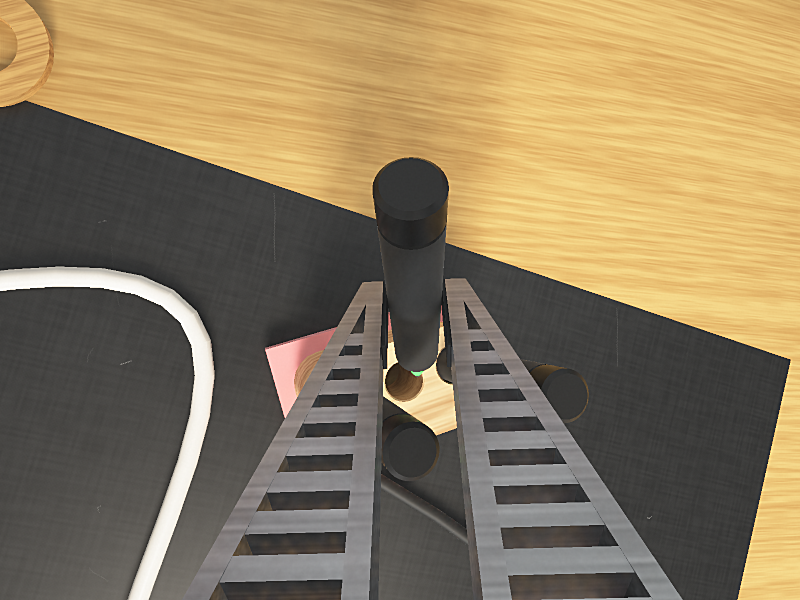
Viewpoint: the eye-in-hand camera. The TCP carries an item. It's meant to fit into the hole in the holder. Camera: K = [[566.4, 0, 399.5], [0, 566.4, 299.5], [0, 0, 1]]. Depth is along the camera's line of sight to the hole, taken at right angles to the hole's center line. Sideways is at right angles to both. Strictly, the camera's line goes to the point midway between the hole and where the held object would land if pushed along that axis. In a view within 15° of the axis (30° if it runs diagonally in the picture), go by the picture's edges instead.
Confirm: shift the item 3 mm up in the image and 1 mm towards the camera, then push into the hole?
Not yet. That move goes the wrong way. Tilt the item's back end 15° down in the image and 26° away from the camera, pivoting on its leading end. Shift the item 3 mm down in the image and 1 mm towards the camera. Then slide it straight in.

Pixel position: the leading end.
(417, 375)

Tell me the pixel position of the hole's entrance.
(404, 380)

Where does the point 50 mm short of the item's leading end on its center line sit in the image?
(415, 310)

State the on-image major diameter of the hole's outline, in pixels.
40 px

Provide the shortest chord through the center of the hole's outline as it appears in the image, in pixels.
38 px

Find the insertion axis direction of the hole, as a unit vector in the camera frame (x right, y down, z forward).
[-0.26, 0.01, 0.97]

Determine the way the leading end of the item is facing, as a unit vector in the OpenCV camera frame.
[0.04, 0.42, 0.91]

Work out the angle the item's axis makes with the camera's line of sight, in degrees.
17°

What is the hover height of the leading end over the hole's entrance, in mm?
7 mm

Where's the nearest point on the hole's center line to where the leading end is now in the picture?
(411, 383)

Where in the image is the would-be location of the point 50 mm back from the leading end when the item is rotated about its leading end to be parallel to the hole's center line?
(482, 402)

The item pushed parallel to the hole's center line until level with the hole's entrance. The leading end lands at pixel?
(410, 372)

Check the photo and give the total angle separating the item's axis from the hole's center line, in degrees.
30°
